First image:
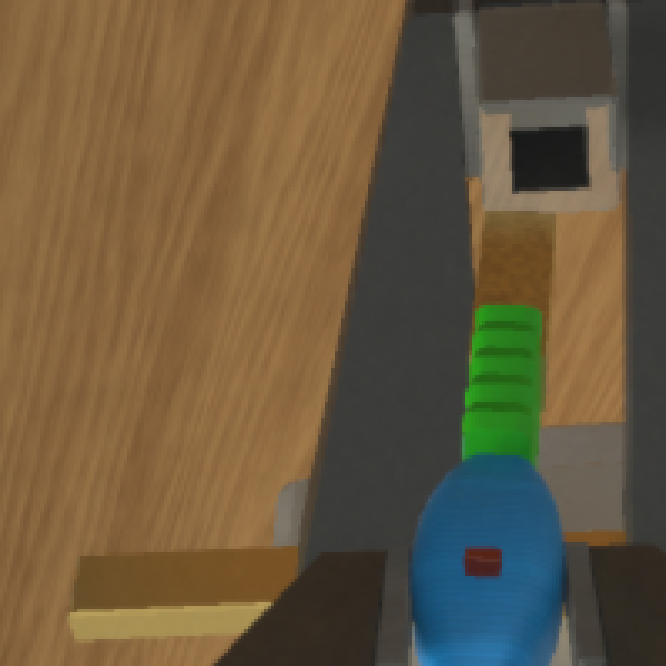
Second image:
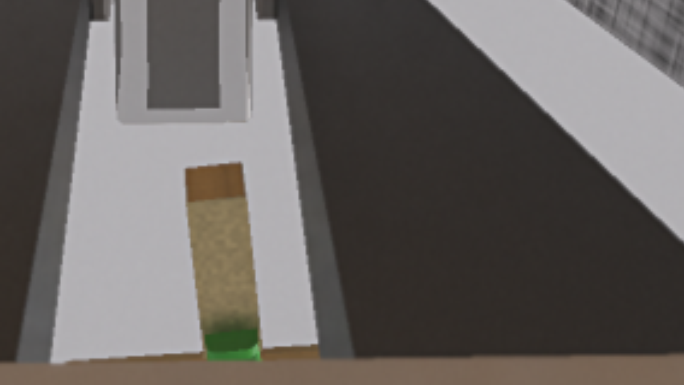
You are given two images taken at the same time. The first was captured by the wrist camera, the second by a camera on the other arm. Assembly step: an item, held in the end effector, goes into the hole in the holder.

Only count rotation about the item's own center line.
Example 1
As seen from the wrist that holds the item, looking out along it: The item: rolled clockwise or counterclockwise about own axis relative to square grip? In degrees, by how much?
0°
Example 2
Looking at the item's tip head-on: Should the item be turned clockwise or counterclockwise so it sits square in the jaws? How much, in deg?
0°
